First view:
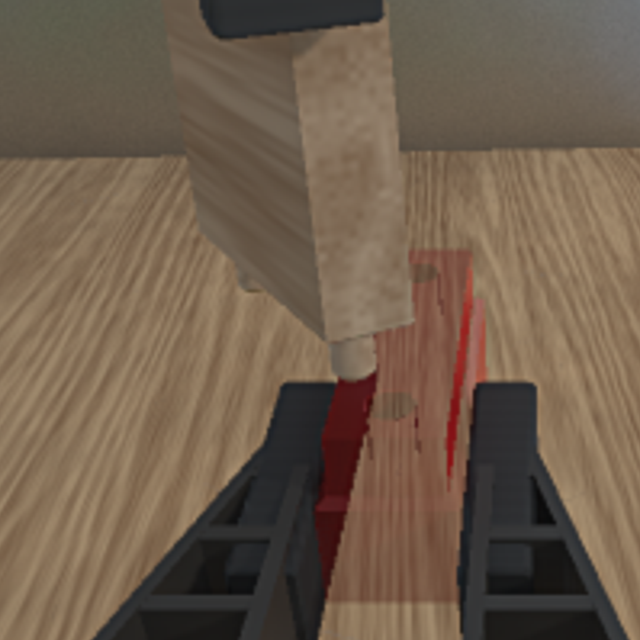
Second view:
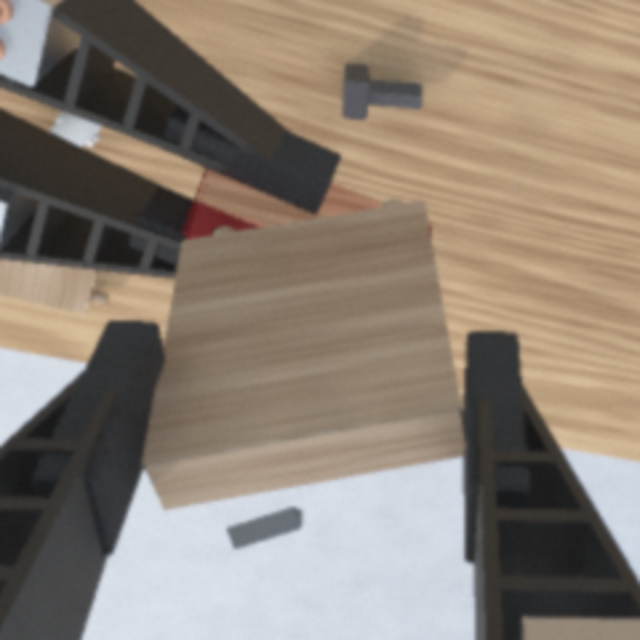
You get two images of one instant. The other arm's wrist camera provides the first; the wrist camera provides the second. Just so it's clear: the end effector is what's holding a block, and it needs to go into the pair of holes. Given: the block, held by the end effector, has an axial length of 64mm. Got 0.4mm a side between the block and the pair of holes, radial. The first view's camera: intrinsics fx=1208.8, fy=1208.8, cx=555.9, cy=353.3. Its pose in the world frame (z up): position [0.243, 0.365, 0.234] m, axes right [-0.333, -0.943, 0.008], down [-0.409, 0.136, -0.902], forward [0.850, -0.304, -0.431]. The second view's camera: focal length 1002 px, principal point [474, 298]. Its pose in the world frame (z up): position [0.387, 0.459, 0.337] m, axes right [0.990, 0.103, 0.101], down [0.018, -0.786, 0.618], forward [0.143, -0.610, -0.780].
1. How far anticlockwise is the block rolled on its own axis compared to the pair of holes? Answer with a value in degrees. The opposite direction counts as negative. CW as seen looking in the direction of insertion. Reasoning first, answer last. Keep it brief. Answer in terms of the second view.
Across its leading end, its midline runs from [213, 238] to [405, 206]
Matched to the pair of holes, that would run from [214, 192] to [398, 250]
So it's rolled about 32° anticlockwise
Answer: 32
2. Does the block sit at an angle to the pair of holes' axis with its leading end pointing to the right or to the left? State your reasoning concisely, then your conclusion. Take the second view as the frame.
Leading end at [309, 222]
50 mm back along its center line: [310, 393]
If it were straight, that would be at [270, 390]
The difference has a component of 39.8 px to the right
At about 6.54 px/mm, that's 39.8 / 6.54 = 6.1 mm
Its back end leans asin(6.1 / 50) = 7° that way, so its leading end points to the left
Answer: left
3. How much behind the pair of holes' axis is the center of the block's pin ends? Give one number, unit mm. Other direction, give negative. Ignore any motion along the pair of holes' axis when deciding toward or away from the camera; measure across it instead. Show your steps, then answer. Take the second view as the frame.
The second view: leading end at [309, 222], pair of holes at [302, 268]
The first view: leading end at [302, 326], pair of holes at [405, 332]
Let g be the gap along the axis, d the offset away from the second view's camera, and s the offset to the right in the second view
s ≈ -0.7 mm
In the second view it looks -9.1 mm out along the axis: 0.57 g + 0.82 d = -9.1
In the first view it looks 1.6 mm out along the axis: 0.86 g + 0.5 s = 1.6
Solving: g = 2.3 mm, d = -12.7 mm
Answer: -12.7
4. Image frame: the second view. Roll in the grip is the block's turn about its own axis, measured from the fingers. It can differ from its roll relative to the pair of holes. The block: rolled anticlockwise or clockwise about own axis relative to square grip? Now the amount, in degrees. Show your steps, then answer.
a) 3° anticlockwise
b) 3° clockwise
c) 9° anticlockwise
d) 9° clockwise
Across its leading end, its midline runs from [213, 238] to [405, 206]
Square in the fingers, that would run from [210, 225] to [406, 219]
So it's rolled about 9° anticlockwise
Answer: c
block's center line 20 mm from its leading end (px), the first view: [282, 169]
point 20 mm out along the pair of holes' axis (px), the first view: [394, 186]
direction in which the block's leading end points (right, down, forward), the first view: [0.03, 0.91, 0.42]
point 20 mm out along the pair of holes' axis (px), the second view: [288, 327]
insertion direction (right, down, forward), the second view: [-0.01, -0.58, 0.81]
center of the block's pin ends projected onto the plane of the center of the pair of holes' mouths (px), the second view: [311, 216]
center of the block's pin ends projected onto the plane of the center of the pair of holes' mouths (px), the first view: [304, 342]
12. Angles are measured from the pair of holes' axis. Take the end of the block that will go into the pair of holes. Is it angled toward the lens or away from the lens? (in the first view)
Toward the lens
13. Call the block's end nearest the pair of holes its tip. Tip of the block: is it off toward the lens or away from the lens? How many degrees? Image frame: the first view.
Toward the lens, 7°
